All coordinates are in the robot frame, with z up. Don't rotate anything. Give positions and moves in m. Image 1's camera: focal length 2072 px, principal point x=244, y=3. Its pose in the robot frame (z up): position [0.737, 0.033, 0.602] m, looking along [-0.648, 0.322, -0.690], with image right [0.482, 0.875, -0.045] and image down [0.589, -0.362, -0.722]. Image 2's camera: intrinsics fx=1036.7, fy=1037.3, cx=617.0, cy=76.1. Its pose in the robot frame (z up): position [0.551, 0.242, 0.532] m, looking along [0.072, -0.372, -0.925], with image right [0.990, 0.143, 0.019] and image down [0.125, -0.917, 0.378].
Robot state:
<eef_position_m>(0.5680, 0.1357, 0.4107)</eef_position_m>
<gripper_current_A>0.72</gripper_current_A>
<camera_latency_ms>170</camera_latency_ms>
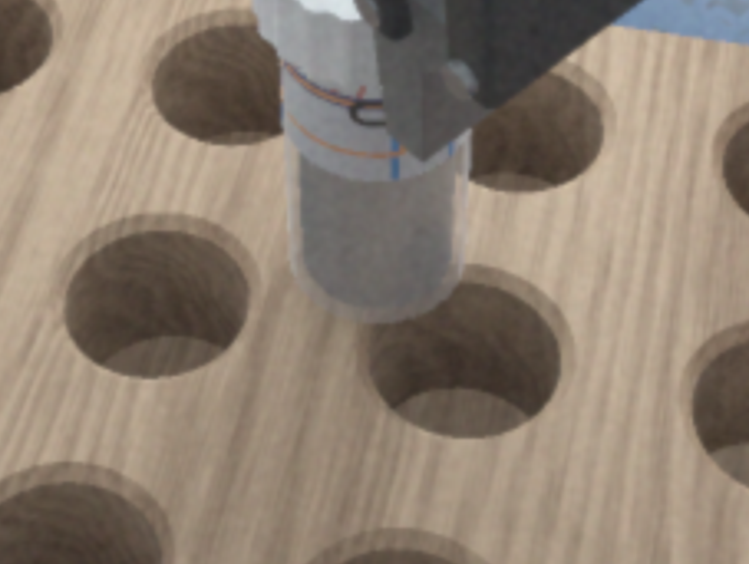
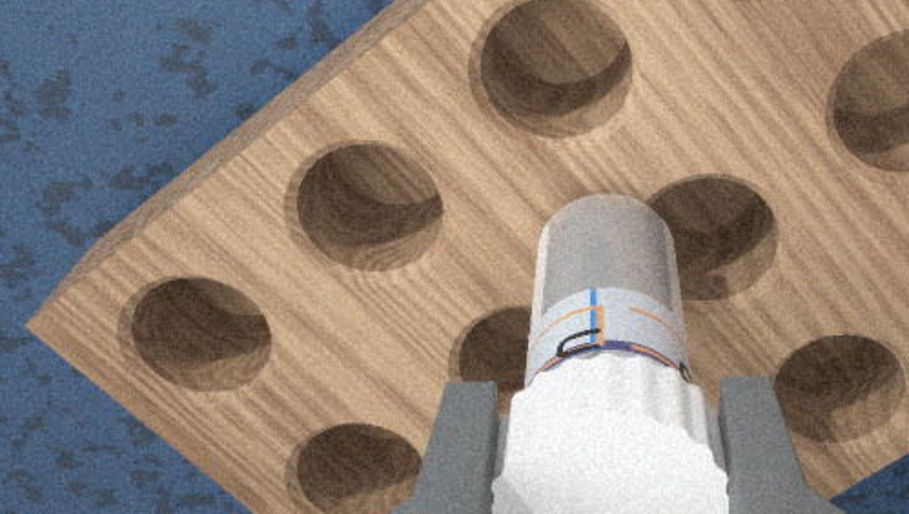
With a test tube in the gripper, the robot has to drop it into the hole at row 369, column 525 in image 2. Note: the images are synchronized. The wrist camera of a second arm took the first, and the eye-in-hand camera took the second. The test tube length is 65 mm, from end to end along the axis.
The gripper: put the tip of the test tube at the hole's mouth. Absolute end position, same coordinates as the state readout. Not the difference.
(0.5558, 0.1045, 0.4089)
